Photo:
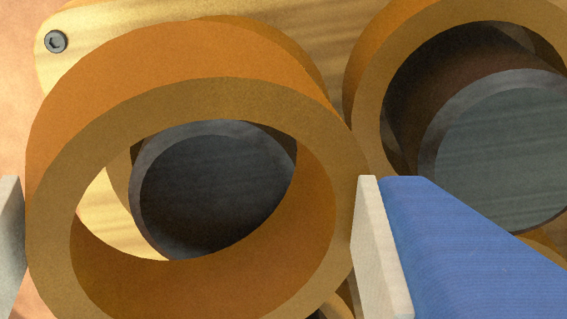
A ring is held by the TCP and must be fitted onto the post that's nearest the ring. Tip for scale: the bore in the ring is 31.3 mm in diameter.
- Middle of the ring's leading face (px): (184, 168)
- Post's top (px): (213, 205)
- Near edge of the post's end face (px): (227, 136)
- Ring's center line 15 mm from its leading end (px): (207, 236)
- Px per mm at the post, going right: 6.8
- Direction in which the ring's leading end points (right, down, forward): [-0.23, -0.59, 0.77]
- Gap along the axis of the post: 6.3 mm
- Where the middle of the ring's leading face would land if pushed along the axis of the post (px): (188, 151)
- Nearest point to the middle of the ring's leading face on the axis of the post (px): (211, 225)
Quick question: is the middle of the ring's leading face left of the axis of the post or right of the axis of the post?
Left
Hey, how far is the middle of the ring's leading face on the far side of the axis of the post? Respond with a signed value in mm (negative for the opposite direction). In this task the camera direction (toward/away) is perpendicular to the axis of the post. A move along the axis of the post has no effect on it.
-7.6
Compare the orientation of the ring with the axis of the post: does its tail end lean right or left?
Right
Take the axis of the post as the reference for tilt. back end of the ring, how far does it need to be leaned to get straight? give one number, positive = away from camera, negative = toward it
-7°
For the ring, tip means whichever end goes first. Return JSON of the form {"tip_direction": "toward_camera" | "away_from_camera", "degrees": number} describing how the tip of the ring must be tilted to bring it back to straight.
{"tip_direction": "away_from_camera", "degrees": 7}
